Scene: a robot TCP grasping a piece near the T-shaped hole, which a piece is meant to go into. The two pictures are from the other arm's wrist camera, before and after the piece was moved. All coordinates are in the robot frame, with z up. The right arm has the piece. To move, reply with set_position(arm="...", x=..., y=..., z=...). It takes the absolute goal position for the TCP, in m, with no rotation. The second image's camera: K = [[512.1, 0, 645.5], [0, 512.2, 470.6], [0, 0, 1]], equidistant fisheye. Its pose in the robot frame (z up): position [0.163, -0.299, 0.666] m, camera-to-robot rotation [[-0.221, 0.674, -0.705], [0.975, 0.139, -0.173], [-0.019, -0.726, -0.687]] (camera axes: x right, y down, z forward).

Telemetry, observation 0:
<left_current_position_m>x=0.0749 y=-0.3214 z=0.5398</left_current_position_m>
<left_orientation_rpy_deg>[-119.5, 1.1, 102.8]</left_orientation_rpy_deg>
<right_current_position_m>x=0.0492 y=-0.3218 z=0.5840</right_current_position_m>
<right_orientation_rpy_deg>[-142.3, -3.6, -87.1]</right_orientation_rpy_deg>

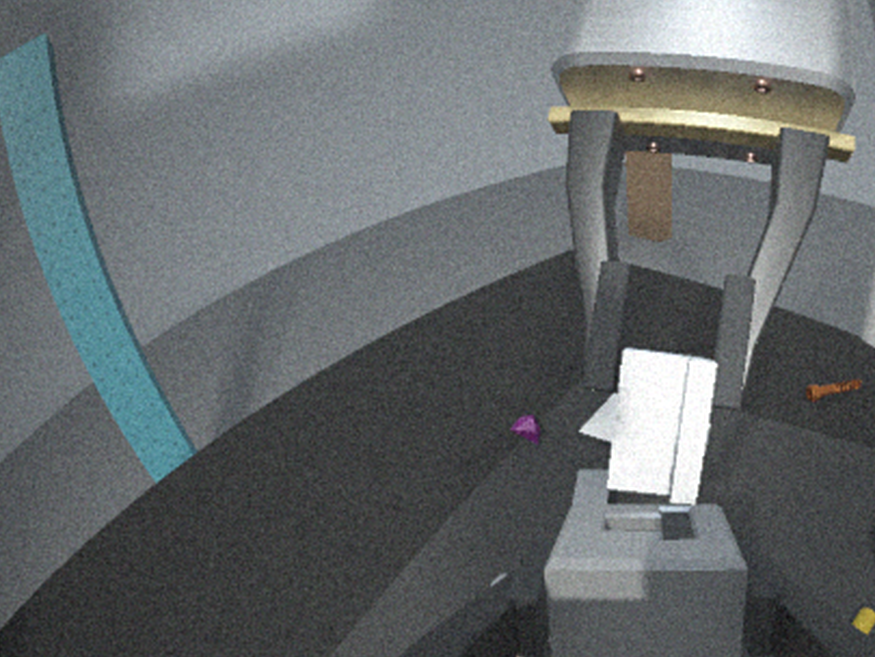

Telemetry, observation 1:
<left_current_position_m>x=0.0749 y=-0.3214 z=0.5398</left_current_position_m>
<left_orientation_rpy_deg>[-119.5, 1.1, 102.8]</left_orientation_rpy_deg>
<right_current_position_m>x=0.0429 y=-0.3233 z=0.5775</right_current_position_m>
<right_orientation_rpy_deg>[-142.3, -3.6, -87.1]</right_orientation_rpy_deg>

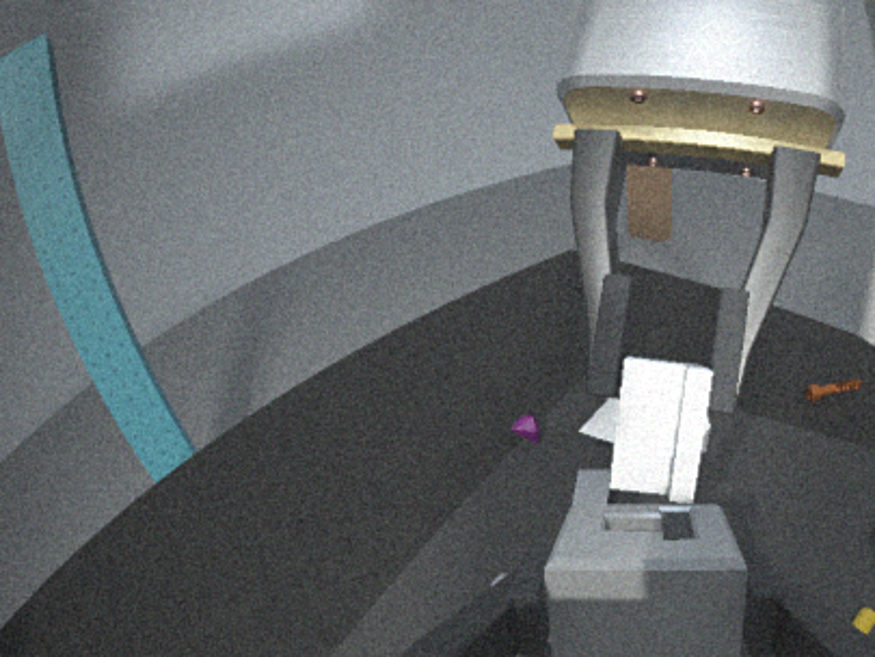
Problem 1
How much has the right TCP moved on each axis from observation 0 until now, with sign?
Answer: x=-0.0063 y=-0.0015 z=-0.0065
